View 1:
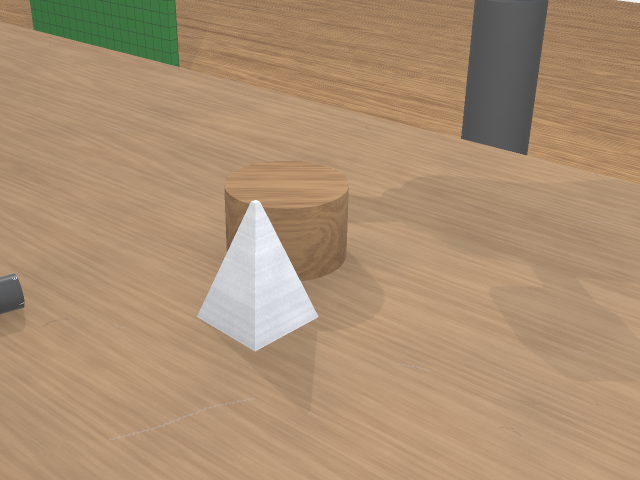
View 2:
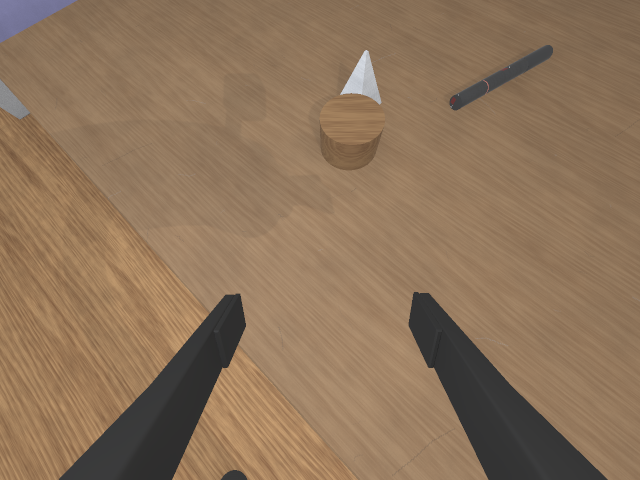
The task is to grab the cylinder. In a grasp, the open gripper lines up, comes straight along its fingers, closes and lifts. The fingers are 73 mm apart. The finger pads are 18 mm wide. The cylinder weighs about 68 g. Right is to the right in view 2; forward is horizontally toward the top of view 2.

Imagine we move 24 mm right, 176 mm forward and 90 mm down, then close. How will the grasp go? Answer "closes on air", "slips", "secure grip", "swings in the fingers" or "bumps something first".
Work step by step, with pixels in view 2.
Open fingertips: (313, 135) and (383, 133)
Their height above the table: 15 mm
Way in: clear.
The fingers overlap it by 38 mm from their tips.
Width at the pads: 61 mm
Once gripped, the pads press on it head-on.
Weight: about 68 g
Center of mass: (350, 133)
The pads can hold that.
Answer: secure grip

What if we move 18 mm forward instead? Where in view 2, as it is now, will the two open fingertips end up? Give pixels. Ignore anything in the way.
(247, 268) and (405, 267)

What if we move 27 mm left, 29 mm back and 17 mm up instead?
(137, 398) and (354, 399)

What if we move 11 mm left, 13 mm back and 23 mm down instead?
(235, 335) and (375, 335)

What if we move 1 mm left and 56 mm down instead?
(270, 310) and (379, 310)

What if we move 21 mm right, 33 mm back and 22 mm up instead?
(277, 424) and (524, 426)

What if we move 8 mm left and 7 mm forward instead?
(227, 293) and (390, 292)

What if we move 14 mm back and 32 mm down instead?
(261, 336) and (392, 336)

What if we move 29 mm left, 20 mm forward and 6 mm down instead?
(193, 267) and (340, 265)
